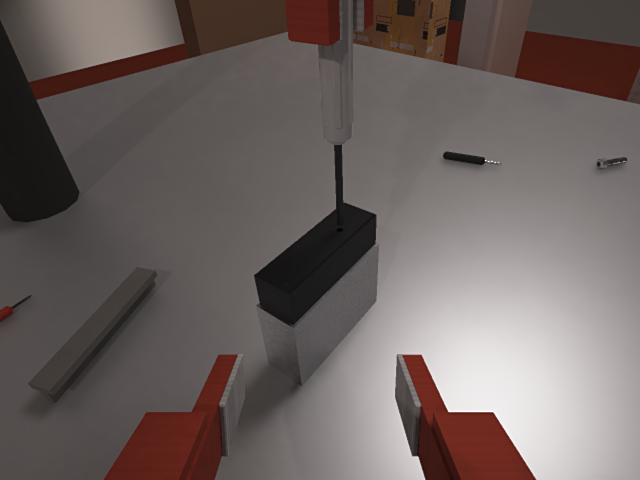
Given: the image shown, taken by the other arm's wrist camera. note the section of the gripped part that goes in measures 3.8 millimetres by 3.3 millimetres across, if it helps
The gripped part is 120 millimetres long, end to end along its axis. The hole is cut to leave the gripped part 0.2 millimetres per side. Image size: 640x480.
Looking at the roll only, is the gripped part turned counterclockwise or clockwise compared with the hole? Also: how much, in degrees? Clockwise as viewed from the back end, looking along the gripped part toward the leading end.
Unclear from this view: somewhere between 37 degrees clockwise and 18 degrees counterclockwise. I'd look again from closer, or from another side.

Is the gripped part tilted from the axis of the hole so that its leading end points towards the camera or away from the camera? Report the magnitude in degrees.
0 degrees

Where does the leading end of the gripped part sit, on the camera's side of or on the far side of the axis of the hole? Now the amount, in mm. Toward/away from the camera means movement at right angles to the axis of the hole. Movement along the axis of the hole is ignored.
1 mm to the far side

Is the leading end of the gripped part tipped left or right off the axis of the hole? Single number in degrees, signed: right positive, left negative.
0
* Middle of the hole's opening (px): (339, 229)
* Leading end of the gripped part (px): (340, 224)
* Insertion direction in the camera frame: [0.05, 0.78, 0.63]
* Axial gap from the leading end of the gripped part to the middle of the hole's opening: 3 mm
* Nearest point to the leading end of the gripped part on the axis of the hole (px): (339, 224)
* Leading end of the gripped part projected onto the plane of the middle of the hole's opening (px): (340, 229)
